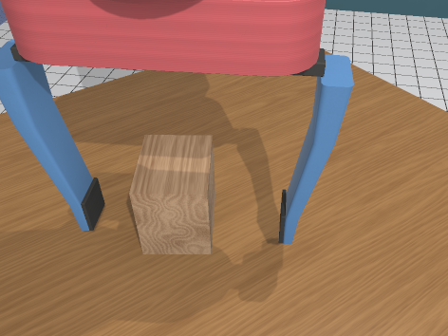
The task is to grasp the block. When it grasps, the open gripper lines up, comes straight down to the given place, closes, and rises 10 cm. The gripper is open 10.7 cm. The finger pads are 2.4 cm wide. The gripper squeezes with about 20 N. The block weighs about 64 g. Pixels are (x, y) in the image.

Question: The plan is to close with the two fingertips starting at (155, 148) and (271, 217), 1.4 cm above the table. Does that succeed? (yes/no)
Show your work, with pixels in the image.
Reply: Way in: clear.
The fingers overlap it by 3.3 cm from their tips.
They meet a corner or a slope.
That's too steep for friction to hold.
Answer: no
